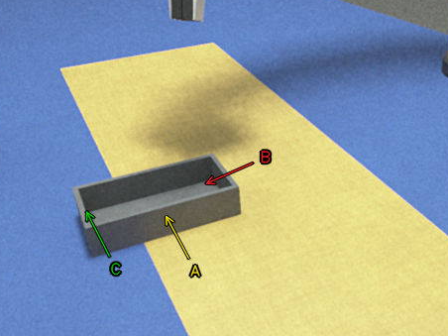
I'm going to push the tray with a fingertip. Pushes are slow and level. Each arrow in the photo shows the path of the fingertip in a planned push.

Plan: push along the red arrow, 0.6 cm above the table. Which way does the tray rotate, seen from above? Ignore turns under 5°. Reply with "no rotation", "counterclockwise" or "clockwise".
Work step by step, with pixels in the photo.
The push goes from [252, 163] to [206, 183].
In the photo, it goes mostly left.
The center of mass is at [158, 205].
The push's line passes through the center of mass.
Pushing left, through the center of mass, slides it with almost no turn.
Answer: no rotation
